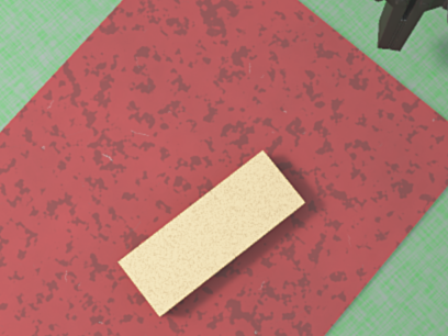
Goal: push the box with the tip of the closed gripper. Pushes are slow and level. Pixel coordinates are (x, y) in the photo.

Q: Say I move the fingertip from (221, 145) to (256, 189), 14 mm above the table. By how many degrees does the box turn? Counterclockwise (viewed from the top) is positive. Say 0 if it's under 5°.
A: -21
